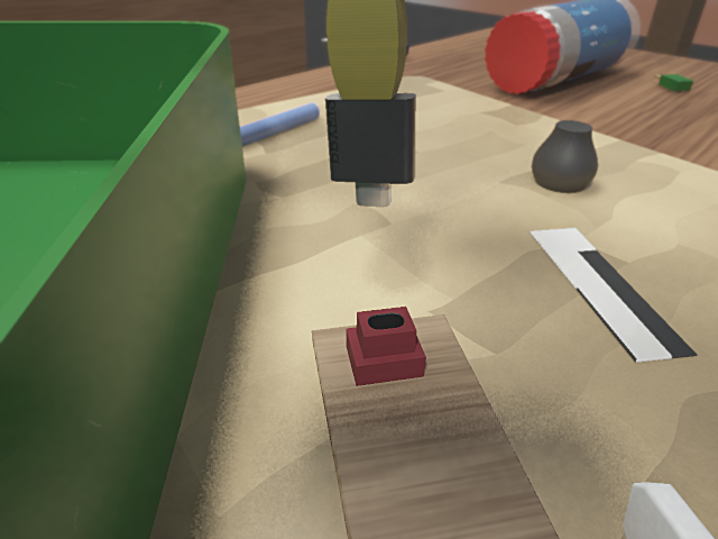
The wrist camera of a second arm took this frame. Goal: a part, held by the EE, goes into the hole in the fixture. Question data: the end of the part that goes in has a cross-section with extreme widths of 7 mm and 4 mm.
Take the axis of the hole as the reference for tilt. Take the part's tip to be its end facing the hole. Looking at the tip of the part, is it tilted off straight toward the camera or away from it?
Toward
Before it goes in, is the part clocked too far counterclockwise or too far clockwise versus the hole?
clockwise
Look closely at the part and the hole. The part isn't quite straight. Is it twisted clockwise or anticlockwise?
clockwise
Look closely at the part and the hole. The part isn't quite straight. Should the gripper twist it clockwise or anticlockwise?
anticlockwise
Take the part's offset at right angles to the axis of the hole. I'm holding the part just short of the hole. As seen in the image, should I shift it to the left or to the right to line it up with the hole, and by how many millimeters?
To the right, 4 mm
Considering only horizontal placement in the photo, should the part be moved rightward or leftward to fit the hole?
It should be moved rightward.
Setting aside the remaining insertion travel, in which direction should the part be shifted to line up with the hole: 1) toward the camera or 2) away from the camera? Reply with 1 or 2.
1
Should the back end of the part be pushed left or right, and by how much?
Right, 3°
